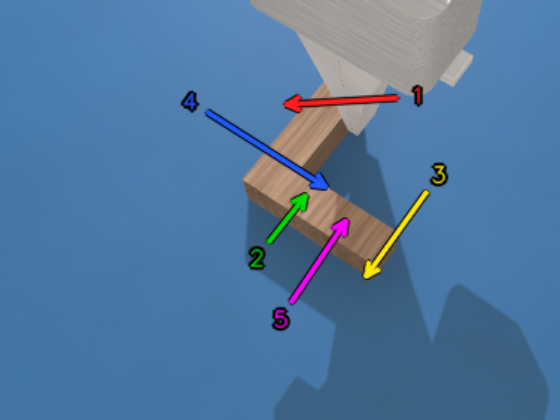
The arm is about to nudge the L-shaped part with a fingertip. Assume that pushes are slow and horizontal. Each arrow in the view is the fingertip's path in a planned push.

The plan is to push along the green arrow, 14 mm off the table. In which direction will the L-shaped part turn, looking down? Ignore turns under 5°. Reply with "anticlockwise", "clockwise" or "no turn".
no turn
